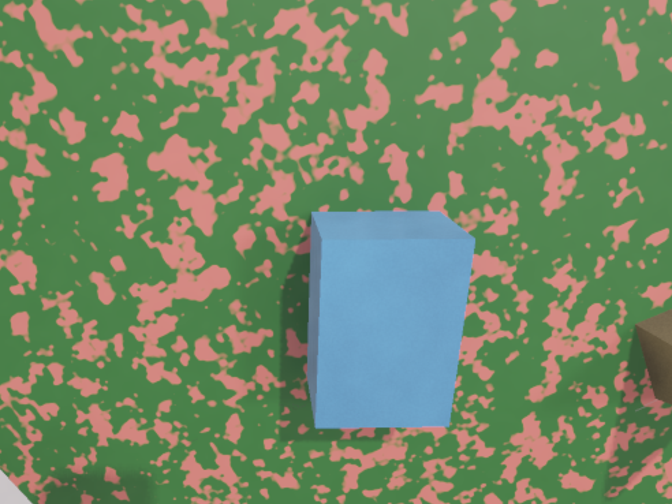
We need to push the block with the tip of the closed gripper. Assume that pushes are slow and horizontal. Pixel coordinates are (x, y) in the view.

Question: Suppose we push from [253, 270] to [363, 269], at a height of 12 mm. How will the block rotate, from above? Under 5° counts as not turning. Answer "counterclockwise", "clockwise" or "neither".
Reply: clockwise
